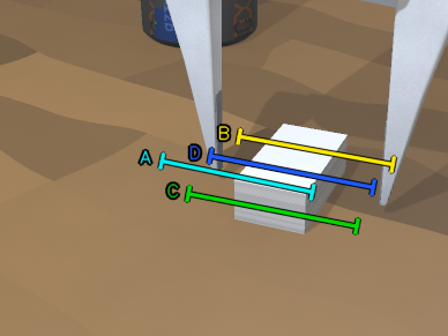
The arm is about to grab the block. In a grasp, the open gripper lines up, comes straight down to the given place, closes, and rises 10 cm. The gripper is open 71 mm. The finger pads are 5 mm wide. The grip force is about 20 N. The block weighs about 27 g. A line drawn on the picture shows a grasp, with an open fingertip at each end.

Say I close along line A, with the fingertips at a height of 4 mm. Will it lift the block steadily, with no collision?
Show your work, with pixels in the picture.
Open fingertips: (161, 160) and (312, 192)
Way in: a finger hits the block at (316, 160).
Answer: No.
